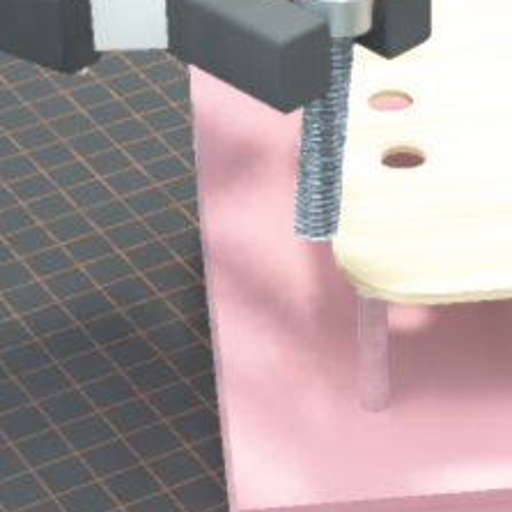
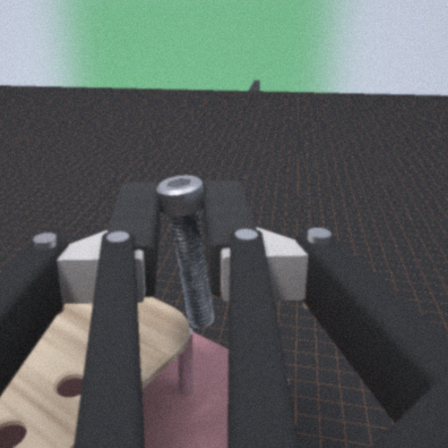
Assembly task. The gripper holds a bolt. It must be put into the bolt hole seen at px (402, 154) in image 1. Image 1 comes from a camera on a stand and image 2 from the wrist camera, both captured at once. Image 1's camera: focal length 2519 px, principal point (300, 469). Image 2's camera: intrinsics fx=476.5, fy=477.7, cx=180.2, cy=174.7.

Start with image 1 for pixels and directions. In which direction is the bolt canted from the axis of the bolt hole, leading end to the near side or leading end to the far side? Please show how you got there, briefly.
If it were straight, the bolt would be seen about 57° from end-on
It's seen about 62° from end-on
Its upper end leans 62 - 57 = 5° to the far side, so its leading end points to the near side
Final answer: Near side
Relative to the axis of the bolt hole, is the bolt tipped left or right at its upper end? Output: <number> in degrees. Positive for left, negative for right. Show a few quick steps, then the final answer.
Leading end at (315, 230)
30 mm back along its center line: (328, 64)
If it were straight, that would be at (309, 71)
The difference has a component of 18.8 px right
At about 6.28 px/mm, that's 18.8 / 6.28 = 3.0 mm
Its upper end leans asin(3.0 / 30) = 6° that way, so its leading end points left
Final answer: -6
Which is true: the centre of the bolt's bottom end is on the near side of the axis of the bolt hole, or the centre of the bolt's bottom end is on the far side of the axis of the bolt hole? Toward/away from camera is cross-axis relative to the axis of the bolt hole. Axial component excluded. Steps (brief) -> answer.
Image 1: leading end at (315, 230), bolt hole at (402, 154)
Image 2: leading end at (201, 320), bolt hole at (72, 383)
Let g be the gap along the axis, d the offset away from image 1's camera, and s the offset to the right in image 1
s ≈ -15.4 mm
In image 1 it looks -12.3 mm out along the axis: 0.85 g + 0.53 d + 0.01 s = -12.3
In image 2 it looks 39.2 mm across the axis (right is positive): -0.87 d - 0.49 s = 39.2
Solving: g = 8.4 mm, d = -36.4 mm
Final answer: Near side
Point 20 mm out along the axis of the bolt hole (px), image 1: (402, 56)
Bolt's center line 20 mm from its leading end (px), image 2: (191, 262)
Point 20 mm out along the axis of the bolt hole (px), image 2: (64, 322)
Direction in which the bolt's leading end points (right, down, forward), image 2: [0.15, 0.93, 0.33]
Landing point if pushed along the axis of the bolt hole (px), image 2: (201, 342)
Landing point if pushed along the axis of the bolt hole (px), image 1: (317, 271)
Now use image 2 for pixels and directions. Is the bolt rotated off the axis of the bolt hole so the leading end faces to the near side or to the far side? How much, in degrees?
Near side, 1 degree
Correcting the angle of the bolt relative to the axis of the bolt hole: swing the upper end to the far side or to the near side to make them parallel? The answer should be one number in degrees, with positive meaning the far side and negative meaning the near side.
-1
